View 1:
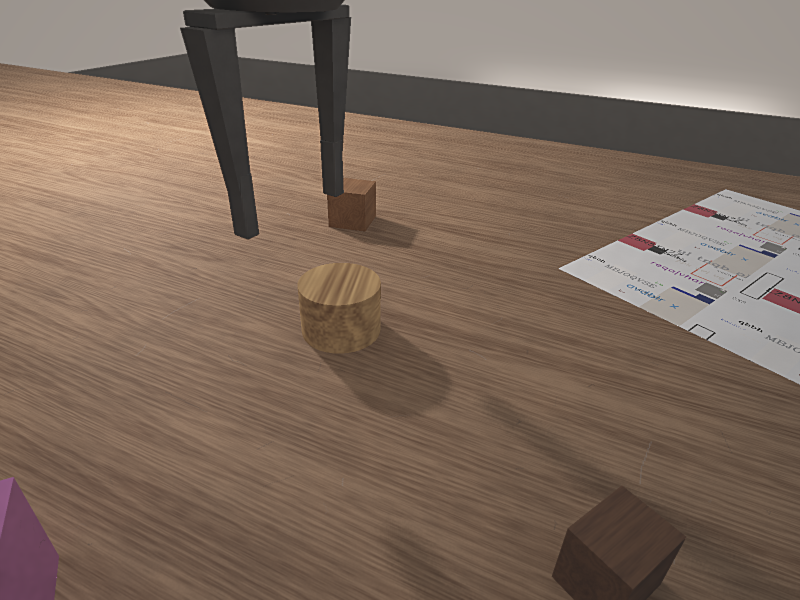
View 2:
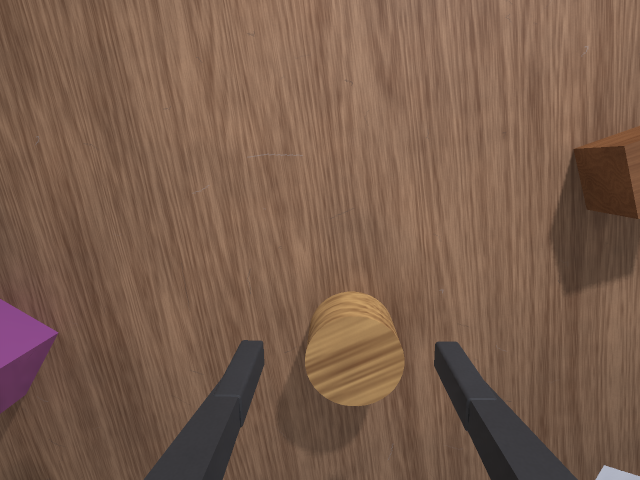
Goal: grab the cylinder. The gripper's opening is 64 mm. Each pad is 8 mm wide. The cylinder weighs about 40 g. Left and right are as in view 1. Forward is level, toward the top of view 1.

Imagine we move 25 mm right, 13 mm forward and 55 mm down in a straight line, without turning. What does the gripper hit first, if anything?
The cylinder
